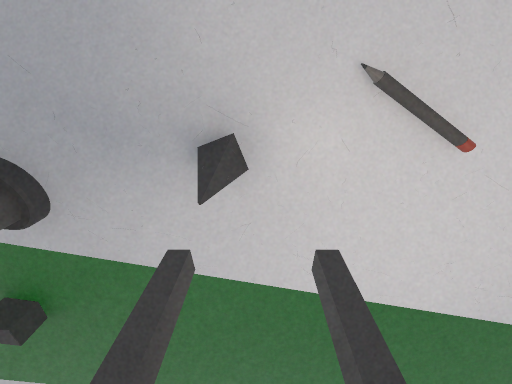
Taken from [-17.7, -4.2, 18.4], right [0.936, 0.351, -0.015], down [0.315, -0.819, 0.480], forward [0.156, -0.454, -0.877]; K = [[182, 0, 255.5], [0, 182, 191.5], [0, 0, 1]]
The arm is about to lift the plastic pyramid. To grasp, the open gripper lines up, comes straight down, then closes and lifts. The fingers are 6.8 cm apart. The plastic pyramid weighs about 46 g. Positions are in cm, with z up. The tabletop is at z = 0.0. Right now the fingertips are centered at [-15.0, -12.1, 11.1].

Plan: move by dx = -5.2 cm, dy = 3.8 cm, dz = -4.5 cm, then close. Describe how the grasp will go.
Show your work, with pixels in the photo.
Open fingertips: [148, 143] and [252, 142]
Their height above the table: 6.6 cm
Way in: clear.
Between the pads: nothing. They close 1.7 cm to the side of it.
Answer: The fingers miss it, and close on air.
